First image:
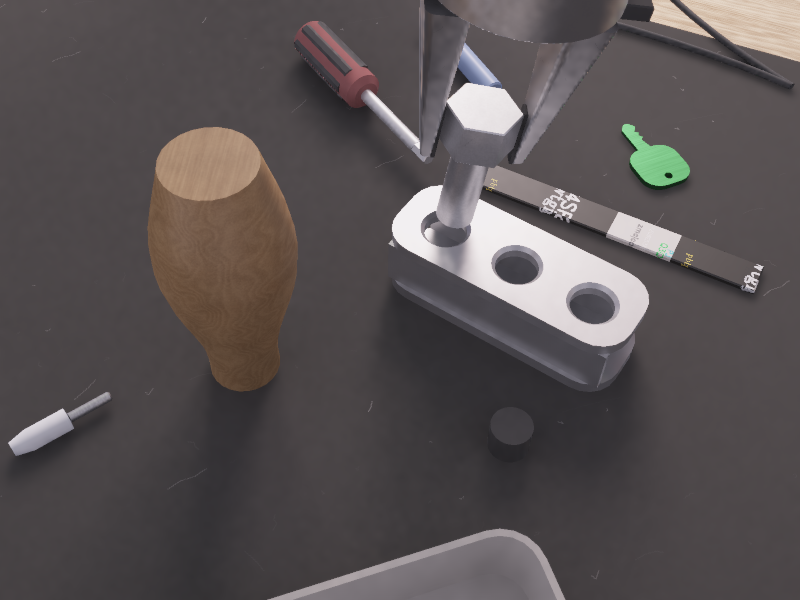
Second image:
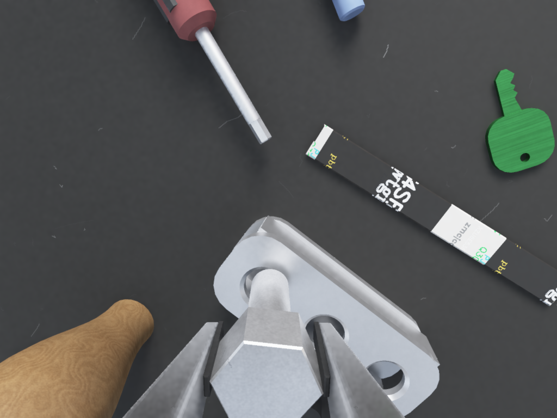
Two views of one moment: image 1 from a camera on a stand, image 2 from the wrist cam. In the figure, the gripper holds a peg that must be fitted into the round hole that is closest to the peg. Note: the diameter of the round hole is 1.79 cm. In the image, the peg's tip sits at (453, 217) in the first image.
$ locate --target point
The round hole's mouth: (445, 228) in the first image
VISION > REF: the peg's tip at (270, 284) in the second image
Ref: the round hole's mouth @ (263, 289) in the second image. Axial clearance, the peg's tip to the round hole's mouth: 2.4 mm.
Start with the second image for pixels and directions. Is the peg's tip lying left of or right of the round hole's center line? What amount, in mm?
Right, 2.1 mm
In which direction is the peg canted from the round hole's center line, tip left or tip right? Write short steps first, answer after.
Tip at (270, 284)
50 mm back along its center line: (267, 362)
If it were straight, that would be at (244, 361)
The difference has a component of 22.3 px right
At about 3.5 px/mm, that's 22.3 / 3.5 = 6.4 mm
Its tail end leans asin(6.4 / 50) = 7° that way, so its tip points left
So: Left
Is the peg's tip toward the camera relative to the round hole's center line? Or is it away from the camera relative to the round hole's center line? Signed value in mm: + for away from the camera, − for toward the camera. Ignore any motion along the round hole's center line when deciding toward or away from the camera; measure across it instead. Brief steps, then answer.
The second image: tip at (270, 284), round hole at (263, 289)
The first image: tip at (453, 217), round hole at (445, 228)
Let g be the gap along the axis, d the offset away from the second image's camera, and s the offset to the right in the second image
s ≈ 2.1 mm
In the second image it looks -3.0 mm out along the axis: 0.47 g + 0.88 d - 0.01 s = -3.0
In the first image it looks 4.8 mm out along the axis: 0.67 g - 0.73 d - 0.13 s = 4.8
Solving: g = 2.5 mm, d = -4.7 mm
So: -4.7
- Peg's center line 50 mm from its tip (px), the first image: (479, 128)
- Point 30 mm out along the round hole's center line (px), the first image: (449, 177)
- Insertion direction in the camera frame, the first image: [-0.02, 0.61, 0.79]
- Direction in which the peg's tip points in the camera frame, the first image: [-0.15, 0.61, 0.78]
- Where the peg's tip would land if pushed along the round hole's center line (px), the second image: (270, 281)
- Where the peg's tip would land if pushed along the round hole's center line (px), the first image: (453, 221)
